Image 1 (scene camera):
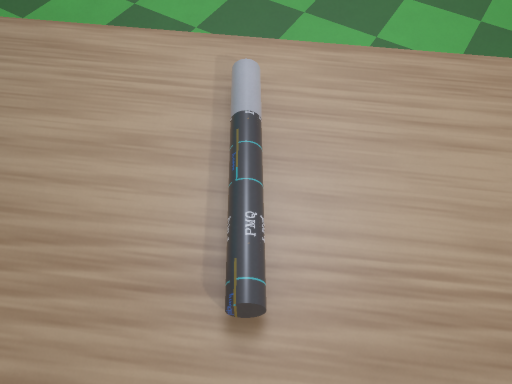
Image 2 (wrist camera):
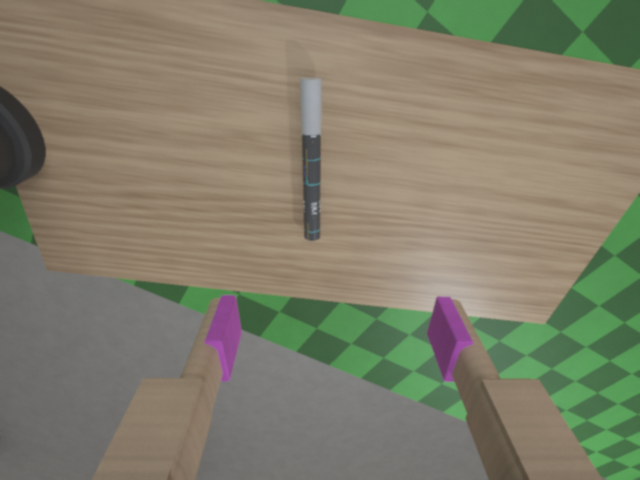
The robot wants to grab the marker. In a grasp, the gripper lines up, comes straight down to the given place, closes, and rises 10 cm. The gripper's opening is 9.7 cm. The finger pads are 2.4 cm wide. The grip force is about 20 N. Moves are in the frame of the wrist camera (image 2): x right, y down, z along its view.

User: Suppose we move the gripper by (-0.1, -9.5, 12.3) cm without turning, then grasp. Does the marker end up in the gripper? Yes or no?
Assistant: Yes
